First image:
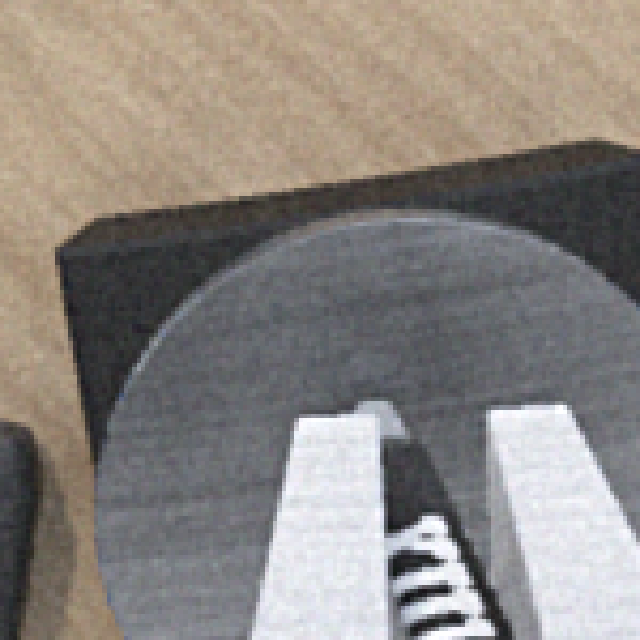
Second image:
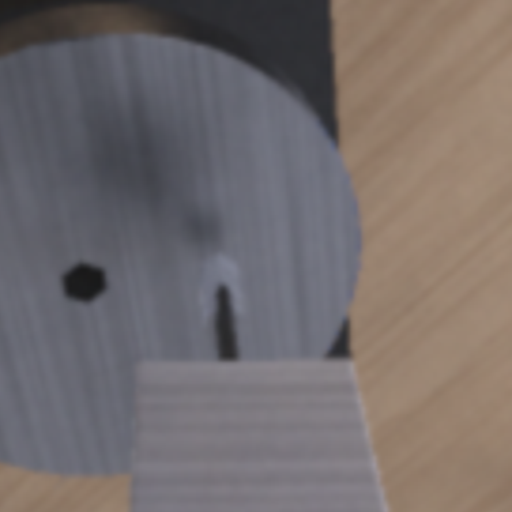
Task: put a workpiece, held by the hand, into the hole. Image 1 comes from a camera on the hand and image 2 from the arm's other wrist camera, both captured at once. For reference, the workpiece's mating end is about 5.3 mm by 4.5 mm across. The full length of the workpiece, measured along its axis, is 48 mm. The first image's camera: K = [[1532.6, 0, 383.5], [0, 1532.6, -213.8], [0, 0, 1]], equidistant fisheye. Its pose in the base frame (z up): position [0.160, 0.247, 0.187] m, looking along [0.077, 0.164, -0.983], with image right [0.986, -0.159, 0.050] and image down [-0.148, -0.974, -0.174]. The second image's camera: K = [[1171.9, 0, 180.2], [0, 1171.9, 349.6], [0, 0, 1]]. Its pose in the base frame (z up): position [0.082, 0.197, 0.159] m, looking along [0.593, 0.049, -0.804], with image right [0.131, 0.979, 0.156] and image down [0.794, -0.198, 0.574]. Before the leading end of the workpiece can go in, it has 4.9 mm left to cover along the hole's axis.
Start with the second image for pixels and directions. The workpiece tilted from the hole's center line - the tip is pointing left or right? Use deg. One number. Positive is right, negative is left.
7
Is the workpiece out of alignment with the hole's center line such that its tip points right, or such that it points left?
right
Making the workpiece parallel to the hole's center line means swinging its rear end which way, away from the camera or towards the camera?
towards
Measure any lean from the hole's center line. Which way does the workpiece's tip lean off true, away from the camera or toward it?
Toward
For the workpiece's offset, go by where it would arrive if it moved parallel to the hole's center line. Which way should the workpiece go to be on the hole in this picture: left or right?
left
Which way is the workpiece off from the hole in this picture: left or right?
right
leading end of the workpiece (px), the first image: [373, 422]
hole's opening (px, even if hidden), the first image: [408, 557]
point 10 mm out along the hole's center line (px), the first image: [415, 590]
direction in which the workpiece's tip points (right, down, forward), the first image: [-0.14, 0.07, 0.99]
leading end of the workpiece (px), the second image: [218, 270]
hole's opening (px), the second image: [84, 283]
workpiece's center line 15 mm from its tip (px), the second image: [227, 350]
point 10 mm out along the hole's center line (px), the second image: [92, 327]
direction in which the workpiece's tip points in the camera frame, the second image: [-0.05, -0.65, 0.76]
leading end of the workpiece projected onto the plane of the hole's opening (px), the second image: [211, 250]
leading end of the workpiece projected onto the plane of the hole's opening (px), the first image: [371, 410]
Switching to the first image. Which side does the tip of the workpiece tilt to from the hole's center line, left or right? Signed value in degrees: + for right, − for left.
-4
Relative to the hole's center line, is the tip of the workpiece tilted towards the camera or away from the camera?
towards
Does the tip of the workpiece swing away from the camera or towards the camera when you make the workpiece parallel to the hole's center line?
away
